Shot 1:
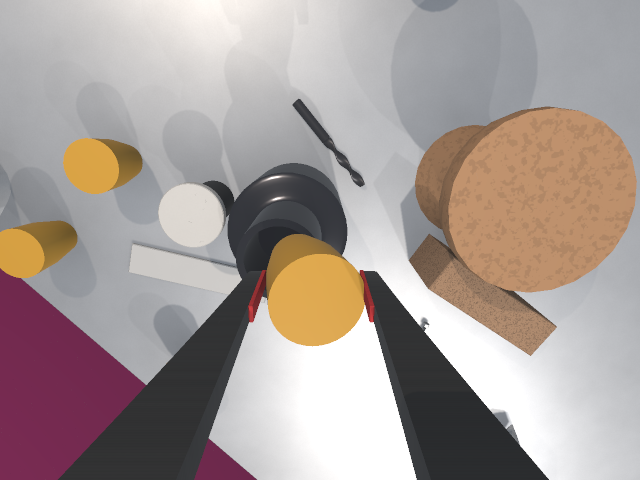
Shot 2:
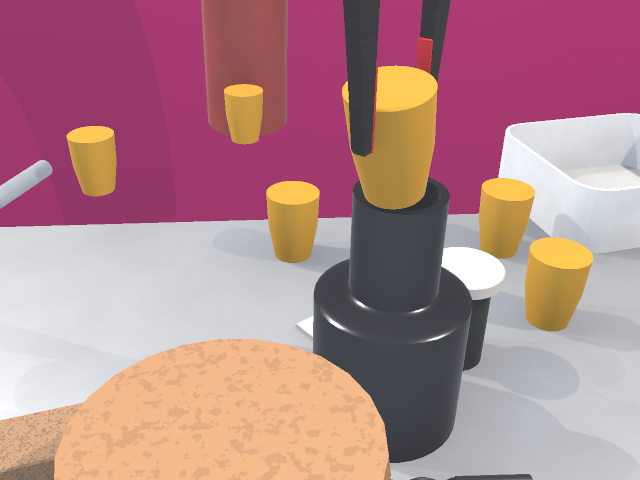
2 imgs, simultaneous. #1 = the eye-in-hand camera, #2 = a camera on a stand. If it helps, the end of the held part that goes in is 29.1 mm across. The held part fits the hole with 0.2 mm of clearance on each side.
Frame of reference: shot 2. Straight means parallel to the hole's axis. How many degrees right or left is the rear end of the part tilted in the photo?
6° left.

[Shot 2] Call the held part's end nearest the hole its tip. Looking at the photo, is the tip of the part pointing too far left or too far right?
It's pointing too far right.

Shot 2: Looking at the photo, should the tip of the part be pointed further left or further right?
It should be pointed further left.

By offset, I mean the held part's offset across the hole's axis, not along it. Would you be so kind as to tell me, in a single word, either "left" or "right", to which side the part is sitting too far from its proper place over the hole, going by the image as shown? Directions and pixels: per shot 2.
left

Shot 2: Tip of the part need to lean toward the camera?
Yes

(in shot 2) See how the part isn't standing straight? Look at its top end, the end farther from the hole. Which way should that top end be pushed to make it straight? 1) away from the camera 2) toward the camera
1

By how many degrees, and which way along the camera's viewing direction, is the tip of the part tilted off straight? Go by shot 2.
10° away from the camera

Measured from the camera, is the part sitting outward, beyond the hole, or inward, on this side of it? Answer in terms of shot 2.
Inward

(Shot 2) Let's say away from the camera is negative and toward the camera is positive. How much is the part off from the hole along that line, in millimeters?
+7.8 mm

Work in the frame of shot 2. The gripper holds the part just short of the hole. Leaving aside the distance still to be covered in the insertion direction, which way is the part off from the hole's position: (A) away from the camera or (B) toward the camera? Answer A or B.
B
